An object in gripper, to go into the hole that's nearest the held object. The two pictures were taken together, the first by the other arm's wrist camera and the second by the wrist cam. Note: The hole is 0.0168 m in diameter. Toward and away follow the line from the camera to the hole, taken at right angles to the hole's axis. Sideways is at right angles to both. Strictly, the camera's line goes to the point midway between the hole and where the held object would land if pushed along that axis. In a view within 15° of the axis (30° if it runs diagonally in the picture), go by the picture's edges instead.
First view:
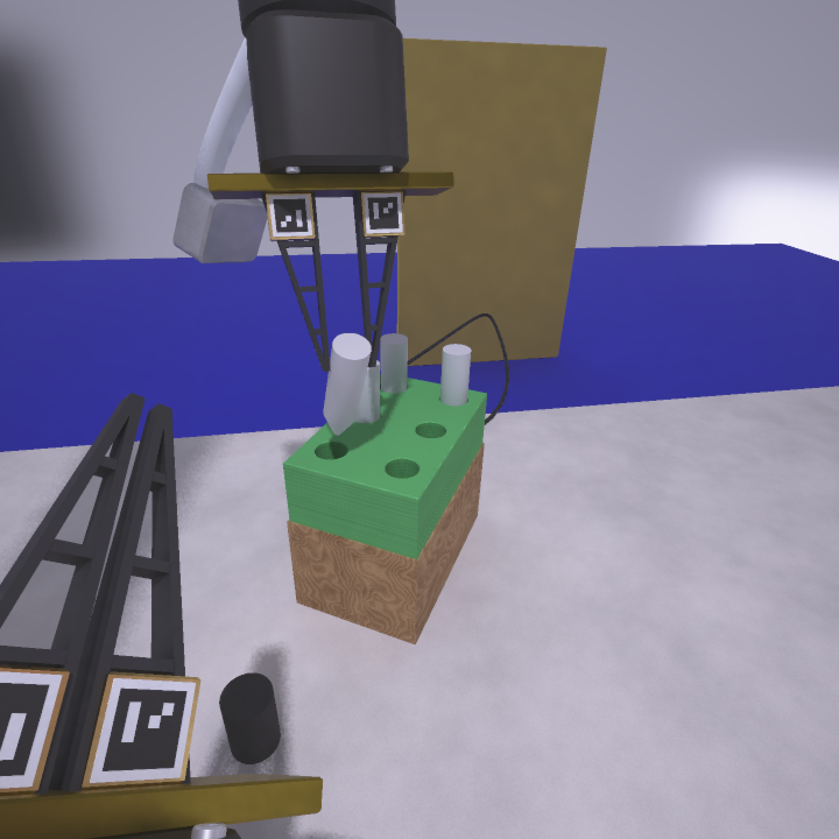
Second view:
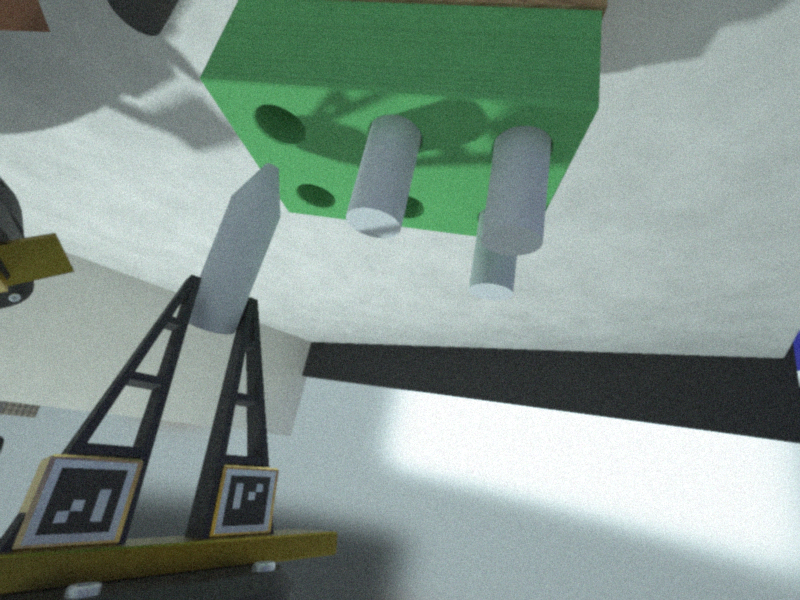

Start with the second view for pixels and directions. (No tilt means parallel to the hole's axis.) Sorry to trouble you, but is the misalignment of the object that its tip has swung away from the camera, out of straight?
No
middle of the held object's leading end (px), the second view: [272, 165]
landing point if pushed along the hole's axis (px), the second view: [283, 137]
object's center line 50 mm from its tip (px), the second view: [217, 304]
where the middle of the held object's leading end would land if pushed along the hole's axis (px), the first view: [338, 452]
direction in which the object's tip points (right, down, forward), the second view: [0.38, -0.93, -0.02]
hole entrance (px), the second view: [280, 126]
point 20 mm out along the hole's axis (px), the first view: [329, 415]
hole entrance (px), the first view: [331, 449]
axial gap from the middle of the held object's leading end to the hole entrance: 12.1 mm
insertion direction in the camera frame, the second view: [0.19, -0.93, 0.31]
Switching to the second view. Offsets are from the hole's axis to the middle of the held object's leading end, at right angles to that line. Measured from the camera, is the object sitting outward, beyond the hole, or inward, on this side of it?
Outward
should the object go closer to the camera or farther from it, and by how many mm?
closer to the camera, 4.2 mm
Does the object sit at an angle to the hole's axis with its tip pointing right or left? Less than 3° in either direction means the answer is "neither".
neither
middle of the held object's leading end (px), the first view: [337, 431]
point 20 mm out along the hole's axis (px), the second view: [261, 176]
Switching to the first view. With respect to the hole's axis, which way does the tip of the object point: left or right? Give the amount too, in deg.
left, 8°
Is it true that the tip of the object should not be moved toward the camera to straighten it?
No
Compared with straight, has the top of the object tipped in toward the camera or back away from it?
It has tipped 21 degrees in toward the camera.
